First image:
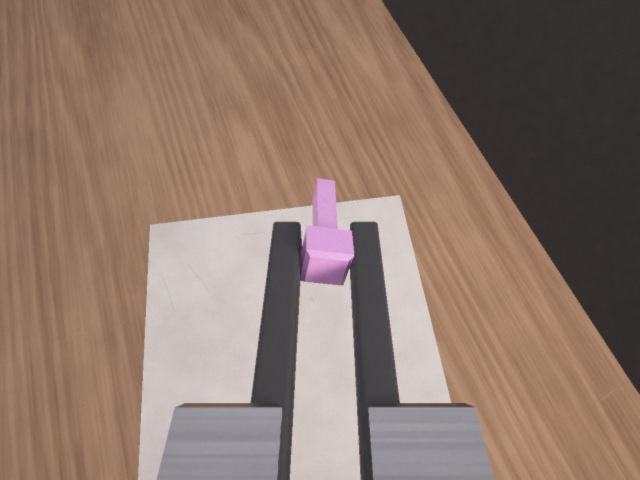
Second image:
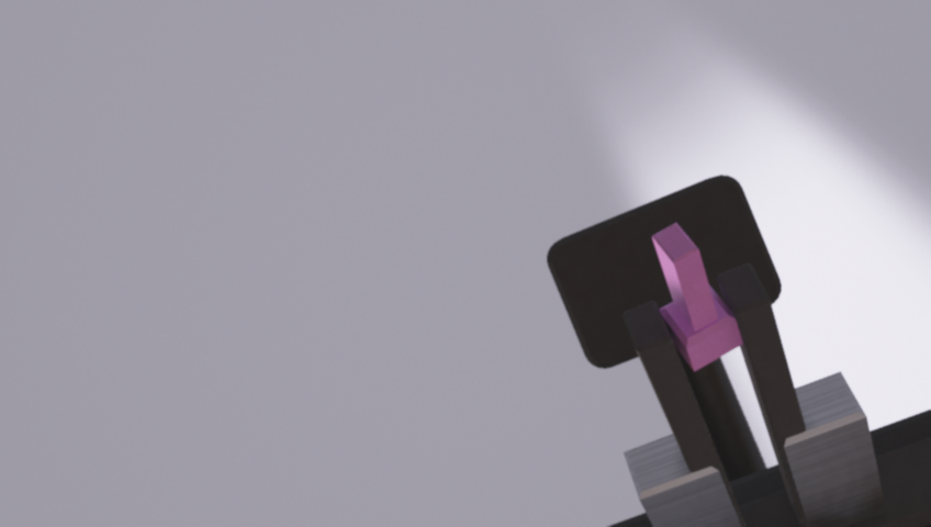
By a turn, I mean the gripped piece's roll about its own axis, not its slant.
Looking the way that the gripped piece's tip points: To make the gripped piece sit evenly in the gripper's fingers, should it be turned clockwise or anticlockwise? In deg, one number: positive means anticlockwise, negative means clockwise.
+11
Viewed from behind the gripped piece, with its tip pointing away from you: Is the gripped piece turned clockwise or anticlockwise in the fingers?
clockwise
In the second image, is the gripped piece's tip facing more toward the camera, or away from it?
toward
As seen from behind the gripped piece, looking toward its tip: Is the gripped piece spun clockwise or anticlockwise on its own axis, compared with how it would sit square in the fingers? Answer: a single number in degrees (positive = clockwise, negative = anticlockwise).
+11
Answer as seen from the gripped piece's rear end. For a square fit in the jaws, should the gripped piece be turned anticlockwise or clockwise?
anticlockwise
